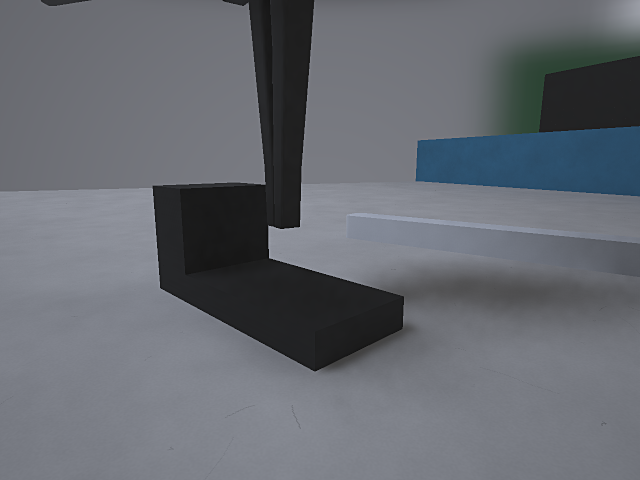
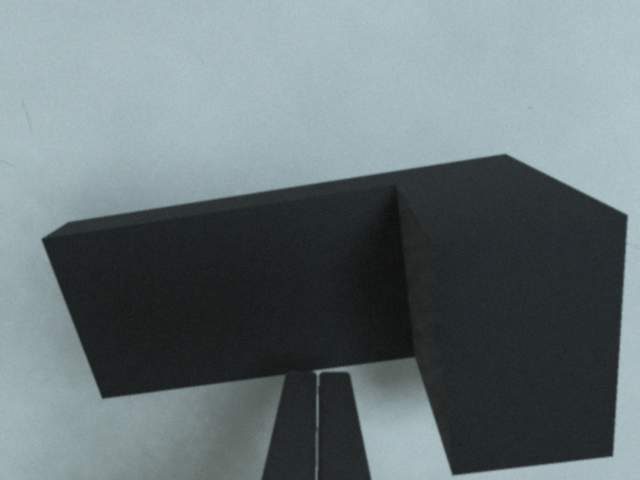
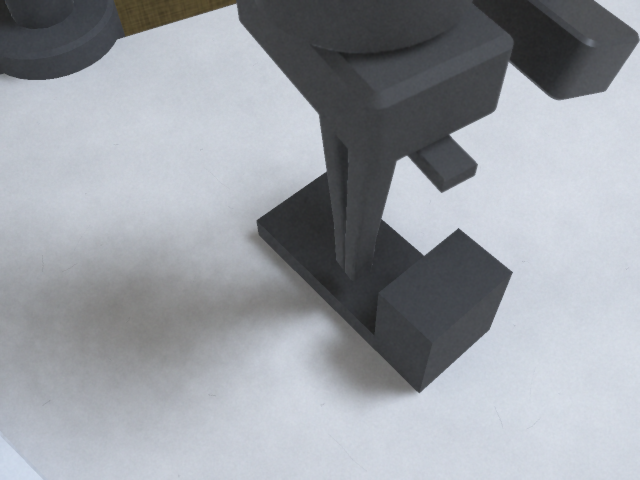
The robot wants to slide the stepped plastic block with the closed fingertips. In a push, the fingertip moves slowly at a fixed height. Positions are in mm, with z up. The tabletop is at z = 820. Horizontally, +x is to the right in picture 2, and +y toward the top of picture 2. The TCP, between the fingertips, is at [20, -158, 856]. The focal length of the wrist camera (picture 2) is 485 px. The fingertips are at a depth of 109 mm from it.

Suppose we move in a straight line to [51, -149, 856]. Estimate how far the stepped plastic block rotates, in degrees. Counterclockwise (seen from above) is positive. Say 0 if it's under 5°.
8
